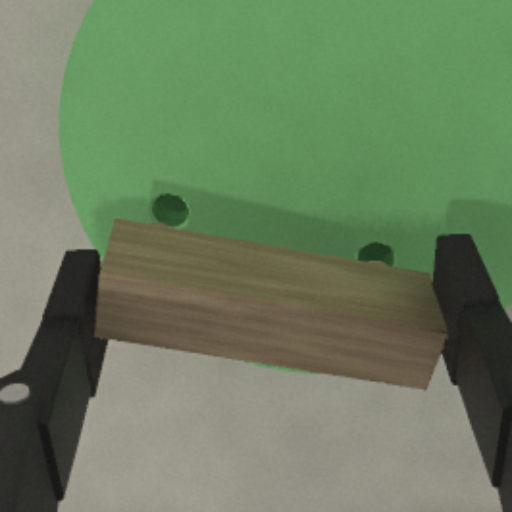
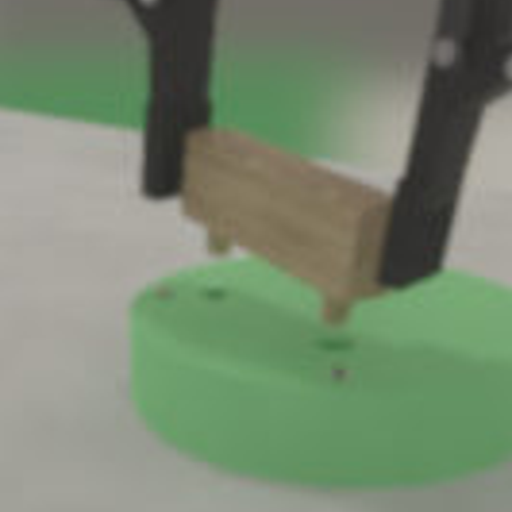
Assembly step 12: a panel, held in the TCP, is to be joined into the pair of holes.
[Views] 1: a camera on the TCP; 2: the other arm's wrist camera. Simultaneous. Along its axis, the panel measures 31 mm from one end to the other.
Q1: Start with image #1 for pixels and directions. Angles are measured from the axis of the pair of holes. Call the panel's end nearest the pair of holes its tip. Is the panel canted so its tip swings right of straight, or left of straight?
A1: Left
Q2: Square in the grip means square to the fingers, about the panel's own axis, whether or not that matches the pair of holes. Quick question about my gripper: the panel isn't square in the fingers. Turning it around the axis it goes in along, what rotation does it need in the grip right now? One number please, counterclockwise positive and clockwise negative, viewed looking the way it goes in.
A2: 13.9°
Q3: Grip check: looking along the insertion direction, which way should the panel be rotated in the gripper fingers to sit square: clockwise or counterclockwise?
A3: Counterclockwise
